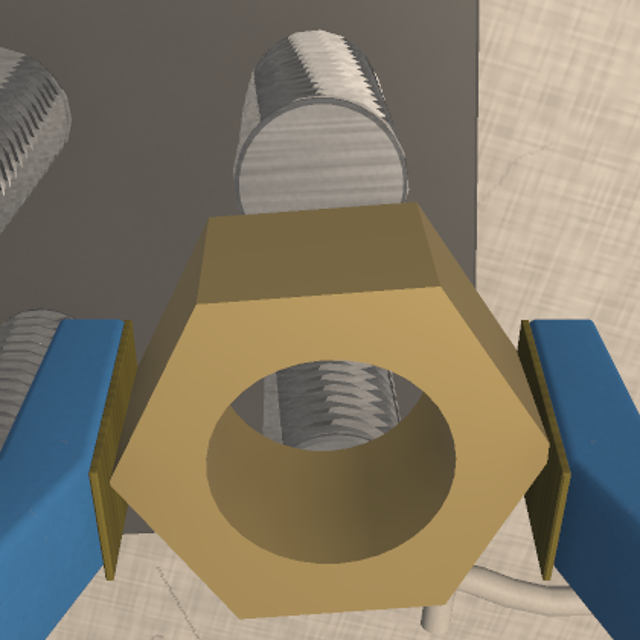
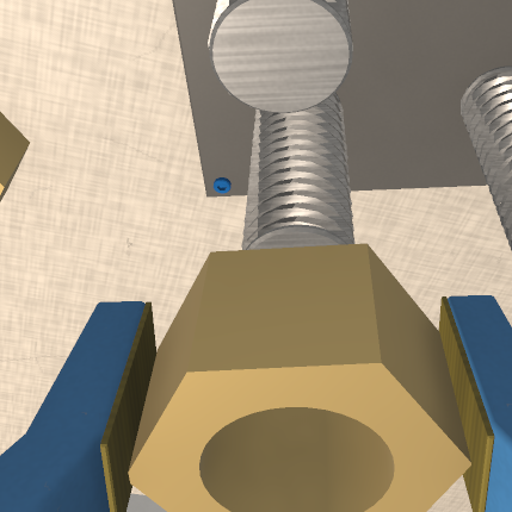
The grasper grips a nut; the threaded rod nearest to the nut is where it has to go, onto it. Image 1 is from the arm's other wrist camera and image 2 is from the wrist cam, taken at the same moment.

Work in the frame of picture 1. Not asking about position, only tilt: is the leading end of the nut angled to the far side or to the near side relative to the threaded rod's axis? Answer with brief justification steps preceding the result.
If it were straight, the nut would be seen about 26° from end-on
It's seen about 31° from end-on
Its tail end leans 31 - 26 = 5° to the far side, so its leading end points to the near side
Answer: Near side

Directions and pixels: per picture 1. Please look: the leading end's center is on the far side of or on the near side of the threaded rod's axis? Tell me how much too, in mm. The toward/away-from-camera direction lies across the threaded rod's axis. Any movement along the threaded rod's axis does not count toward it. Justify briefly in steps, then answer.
Picture 1: leading end at (324, 362), threaded rod at (321, 186)
Picture 2: leading end at (299, 342), threaded rod at (298, 271)
Let g be the gap along the axis, d the offset away from picture 1's camera, and s the offset to the right in picture 1
s ≈ -1.2 mm
In picture 1 it looks 20.2 mm out along the axis: 0.28 g + 0.96 d + 0.01 s = 20.2
In picture 2 it looks 10.6 mm out along the axis: 0.75 g - 0.66 d + 0.05 s = 10.6
Solving: g = 26.1 mm, d = 13.5 mm
Answer: Far side, 13.5 mm

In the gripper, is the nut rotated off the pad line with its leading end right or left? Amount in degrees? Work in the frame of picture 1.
Left, 1°

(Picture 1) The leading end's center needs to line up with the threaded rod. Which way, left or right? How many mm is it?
Right, 1.2 mm
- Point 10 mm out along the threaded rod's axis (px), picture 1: (323, 209)
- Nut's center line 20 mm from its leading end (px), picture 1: (331, 465)
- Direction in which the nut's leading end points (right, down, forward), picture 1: [-0.02, -0.49, 0.87]
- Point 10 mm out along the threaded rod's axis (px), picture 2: (298, 312)
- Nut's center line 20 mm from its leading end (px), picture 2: (296, 468)
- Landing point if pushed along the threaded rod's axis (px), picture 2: (299, 222)
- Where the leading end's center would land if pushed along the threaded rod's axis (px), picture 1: (319, 280)

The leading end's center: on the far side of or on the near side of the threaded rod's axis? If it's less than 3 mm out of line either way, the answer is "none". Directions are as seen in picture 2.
Near side

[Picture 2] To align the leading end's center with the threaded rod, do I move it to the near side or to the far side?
Far side

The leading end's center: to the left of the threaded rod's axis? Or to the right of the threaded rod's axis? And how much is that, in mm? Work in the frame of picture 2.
Right, 0.1 mm
